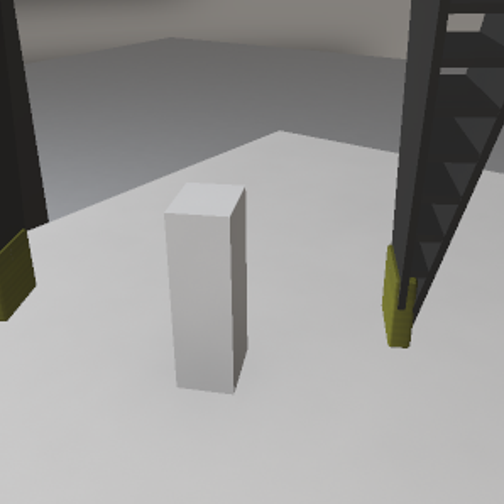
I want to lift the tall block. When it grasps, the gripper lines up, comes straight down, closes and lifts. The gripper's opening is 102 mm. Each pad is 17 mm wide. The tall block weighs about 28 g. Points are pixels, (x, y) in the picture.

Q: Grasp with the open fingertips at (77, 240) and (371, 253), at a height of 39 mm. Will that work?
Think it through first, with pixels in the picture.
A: Way in: clear.
The fingers overlap it by 24 mm from their tips.
Width at the pads: 19 mm
Once gripped, the pads press on it head-on.
Weight: about 28 g
Center of mass: (210, 288), 11 mm horizontally from the middle of where it's gripped
The pads can hold that.
Answer: Yes.
